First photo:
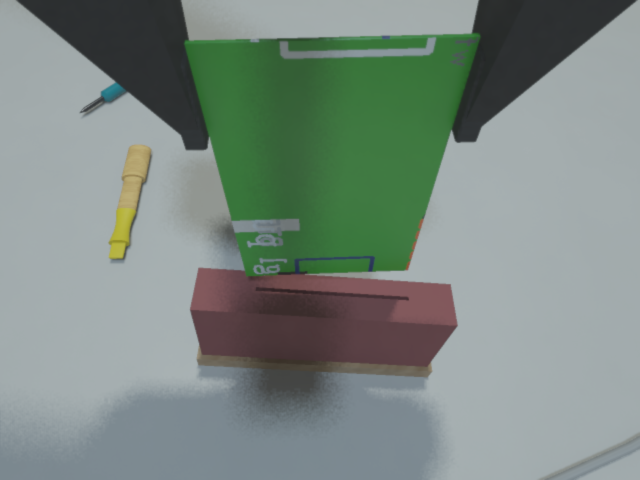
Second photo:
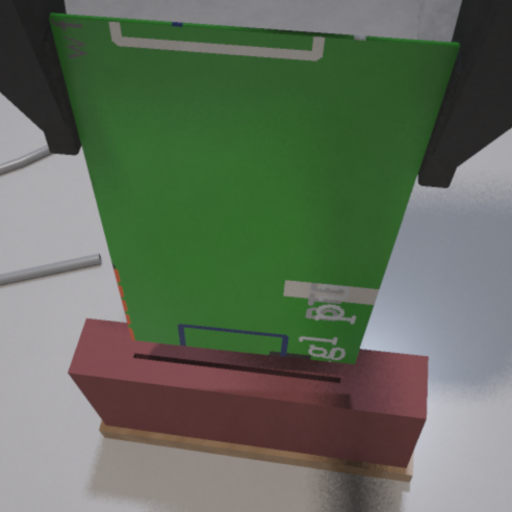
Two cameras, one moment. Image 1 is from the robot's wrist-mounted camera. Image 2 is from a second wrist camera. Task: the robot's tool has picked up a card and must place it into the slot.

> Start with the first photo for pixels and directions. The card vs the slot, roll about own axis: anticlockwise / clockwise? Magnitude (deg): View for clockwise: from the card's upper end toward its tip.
3° anticlockwise

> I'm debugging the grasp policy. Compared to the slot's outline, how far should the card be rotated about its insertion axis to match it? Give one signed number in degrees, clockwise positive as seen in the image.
3°

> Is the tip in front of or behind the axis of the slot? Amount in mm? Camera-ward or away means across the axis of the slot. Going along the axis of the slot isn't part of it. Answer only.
0 mm

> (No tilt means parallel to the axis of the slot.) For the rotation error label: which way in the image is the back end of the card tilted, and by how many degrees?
Left, 5°

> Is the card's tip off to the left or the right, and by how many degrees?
The right, 5°

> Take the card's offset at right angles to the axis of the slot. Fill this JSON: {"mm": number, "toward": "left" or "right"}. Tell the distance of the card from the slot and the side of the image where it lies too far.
{"mm": 3, "toward": "left"}

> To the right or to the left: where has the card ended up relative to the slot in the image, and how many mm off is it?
To the left, 3 mm

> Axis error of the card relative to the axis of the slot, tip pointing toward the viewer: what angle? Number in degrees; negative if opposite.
-4

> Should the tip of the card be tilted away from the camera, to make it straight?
No

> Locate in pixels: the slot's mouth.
(333, 293)

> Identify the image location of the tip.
(327, 272)

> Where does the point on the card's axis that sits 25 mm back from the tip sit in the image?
(328, 229)

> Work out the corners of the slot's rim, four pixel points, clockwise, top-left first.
(258, 287), (406, 296), (406, 300), (258, 290)

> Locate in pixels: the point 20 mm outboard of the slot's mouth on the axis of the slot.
(340, 262)

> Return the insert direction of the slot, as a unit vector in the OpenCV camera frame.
[-0.09, 0.59, 0.80]

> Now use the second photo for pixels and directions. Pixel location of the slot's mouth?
(234, 367)

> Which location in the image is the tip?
(242, 350)

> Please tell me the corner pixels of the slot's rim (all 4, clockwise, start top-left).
(137, 353), (337, 377), (336, 382), (136, 358)

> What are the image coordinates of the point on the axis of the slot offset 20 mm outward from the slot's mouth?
(225, 329)

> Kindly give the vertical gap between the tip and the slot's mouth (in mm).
12

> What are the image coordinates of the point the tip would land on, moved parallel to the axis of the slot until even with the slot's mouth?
(246, 372)

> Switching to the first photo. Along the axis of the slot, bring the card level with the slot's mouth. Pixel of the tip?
(323, 290)
